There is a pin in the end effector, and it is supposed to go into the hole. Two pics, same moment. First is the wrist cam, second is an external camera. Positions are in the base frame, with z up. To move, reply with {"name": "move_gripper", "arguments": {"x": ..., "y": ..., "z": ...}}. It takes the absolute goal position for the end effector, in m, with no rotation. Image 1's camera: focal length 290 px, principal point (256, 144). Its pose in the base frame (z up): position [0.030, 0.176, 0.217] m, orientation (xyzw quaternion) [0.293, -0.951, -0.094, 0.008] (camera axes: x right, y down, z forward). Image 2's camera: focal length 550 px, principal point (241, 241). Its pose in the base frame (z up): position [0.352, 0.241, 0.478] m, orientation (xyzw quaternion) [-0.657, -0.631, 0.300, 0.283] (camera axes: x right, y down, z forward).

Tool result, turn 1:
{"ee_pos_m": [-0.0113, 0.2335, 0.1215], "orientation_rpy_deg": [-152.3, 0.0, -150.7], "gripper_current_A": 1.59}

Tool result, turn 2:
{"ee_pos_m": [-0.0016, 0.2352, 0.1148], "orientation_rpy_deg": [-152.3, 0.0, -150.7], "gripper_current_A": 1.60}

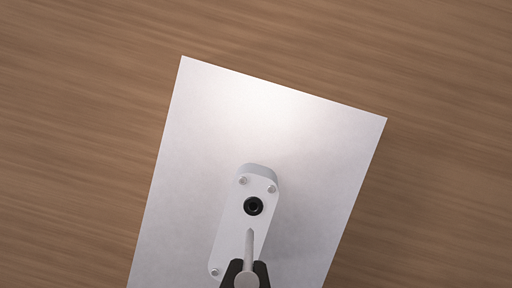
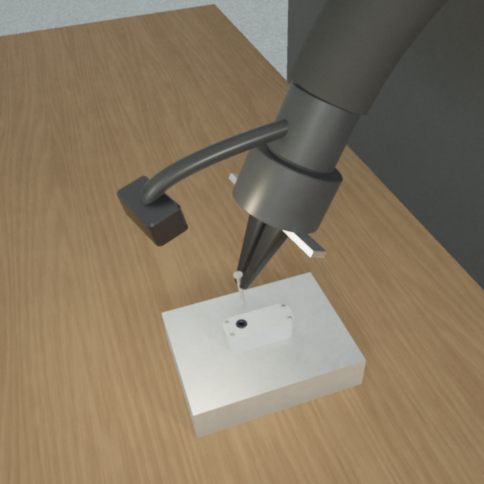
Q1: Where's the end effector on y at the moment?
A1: 0.2352 m
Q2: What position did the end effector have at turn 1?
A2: [-0.0113, 0.2335, 0.1215]
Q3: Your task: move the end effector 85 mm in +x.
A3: {"name": "move_gripper", "arguments": {"x": 0.0834, "y": 0.2352, "z": 0.1148}}
